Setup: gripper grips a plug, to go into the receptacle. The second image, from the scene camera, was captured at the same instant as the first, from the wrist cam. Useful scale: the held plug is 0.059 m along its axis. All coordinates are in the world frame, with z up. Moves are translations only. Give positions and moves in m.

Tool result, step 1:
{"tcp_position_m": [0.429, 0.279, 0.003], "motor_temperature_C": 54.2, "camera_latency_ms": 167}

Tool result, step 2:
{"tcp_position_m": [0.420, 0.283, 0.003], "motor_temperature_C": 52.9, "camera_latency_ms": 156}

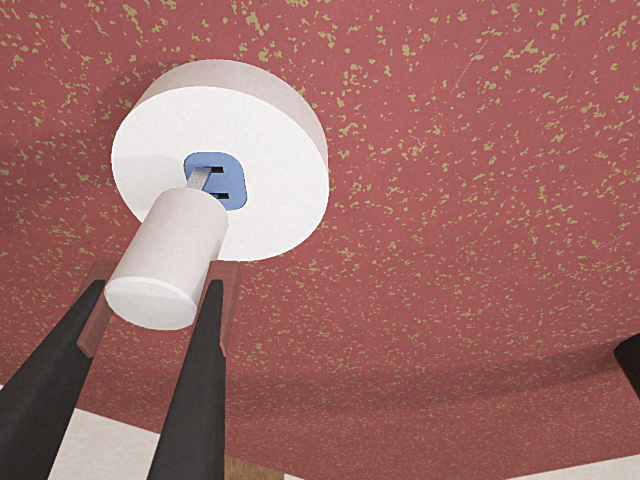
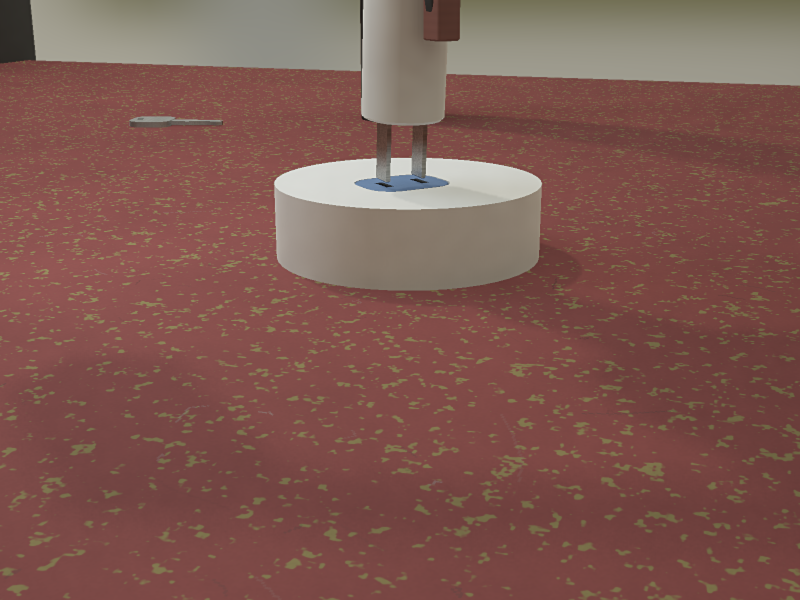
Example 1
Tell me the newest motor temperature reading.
52.9 C
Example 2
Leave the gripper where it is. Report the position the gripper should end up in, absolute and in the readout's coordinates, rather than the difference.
[0.420, 0.283, 0.003]
